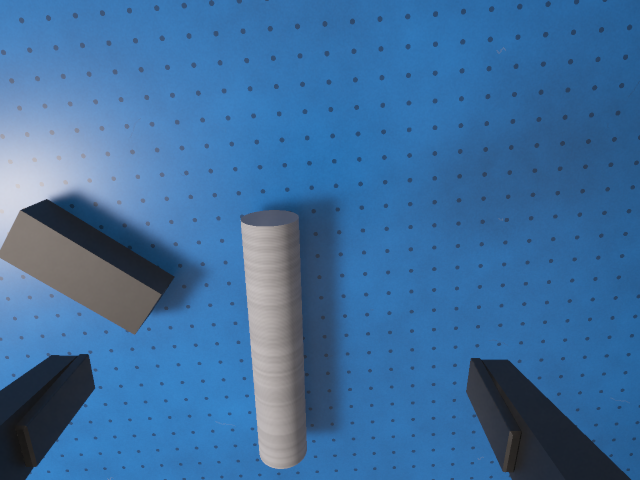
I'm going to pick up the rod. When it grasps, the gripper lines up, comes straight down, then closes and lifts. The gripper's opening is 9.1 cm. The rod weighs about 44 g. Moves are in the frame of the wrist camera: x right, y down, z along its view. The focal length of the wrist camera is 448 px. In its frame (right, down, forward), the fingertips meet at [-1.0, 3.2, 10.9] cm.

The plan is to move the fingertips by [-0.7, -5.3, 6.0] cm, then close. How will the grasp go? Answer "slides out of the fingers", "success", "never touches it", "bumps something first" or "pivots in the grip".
never touches it
